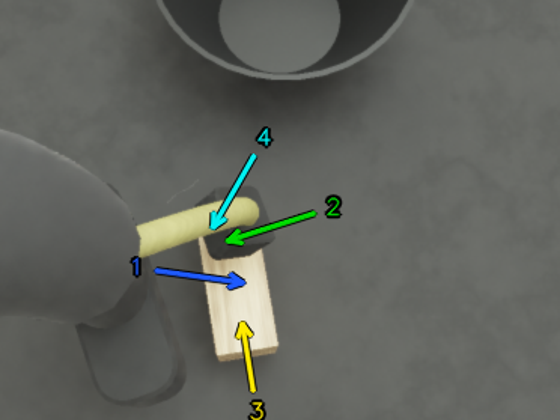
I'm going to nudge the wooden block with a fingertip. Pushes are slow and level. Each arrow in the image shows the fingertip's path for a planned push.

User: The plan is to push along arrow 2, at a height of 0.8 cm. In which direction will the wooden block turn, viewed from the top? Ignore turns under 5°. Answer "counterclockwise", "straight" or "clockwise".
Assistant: counterclockwise
